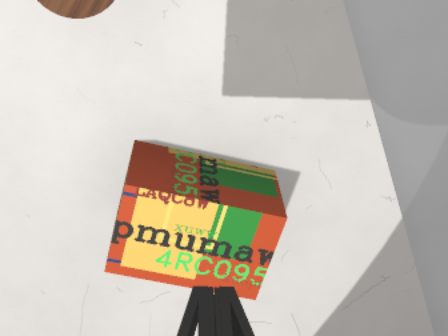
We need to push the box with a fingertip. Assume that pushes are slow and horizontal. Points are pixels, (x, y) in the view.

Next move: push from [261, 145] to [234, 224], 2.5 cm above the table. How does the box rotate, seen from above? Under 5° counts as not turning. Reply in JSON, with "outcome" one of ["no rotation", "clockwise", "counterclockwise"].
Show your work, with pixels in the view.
In the view, it goes mostly down.
The center of mass is at [194, 218]. Projected to the push's height, it's at [194, 223].
The push's line passes right of the center of mass.
Pushing down, right of the center of mass, turns it clockwise.
Answer: {"outcome": "clockwise"}
